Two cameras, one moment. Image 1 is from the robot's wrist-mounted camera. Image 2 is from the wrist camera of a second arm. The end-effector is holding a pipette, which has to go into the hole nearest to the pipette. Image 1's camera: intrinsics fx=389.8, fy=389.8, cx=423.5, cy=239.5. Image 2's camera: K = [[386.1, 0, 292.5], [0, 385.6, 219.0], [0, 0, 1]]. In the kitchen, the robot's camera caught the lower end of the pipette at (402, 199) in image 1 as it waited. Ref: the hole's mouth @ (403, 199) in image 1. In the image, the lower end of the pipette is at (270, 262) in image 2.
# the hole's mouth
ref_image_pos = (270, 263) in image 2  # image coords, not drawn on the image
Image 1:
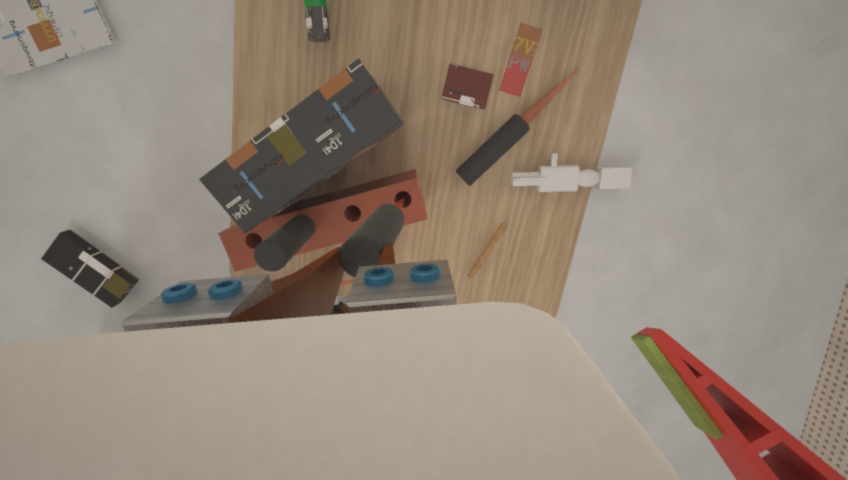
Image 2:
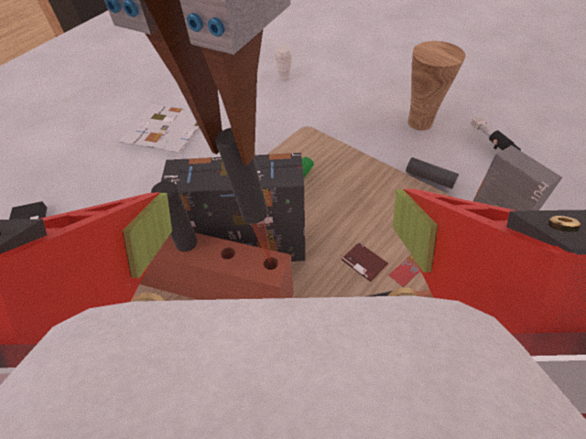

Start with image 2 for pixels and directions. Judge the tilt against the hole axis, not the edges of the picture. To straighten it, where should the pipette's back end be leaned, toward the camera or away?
It should be leaned toward the camera.

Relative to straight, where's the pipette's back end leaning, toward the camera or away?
It's leaning away from the camera.

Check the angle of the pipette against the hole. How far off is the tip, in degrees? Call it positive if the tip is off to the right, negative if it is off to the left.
+5°

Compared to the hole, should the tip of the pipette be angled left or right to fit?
Left.
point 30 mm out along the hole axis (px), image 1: (401, 209)
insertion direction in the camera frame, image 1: [-0.03, -0.27, 0.96]
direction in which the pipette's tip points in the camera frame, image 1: [0.08, -0.29, 0.95]
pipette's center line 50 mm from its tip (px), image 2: (255, 214)
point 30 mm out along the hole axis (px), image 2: (267, 237)
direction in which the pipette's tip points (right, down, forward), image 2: [0.14, 0.66, 0.74]
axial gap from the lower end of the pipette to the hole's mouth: 0.7 mm
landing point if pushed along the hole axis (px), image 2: (270, 263)
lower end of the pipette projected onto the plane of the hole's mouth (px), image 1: (402, 199)
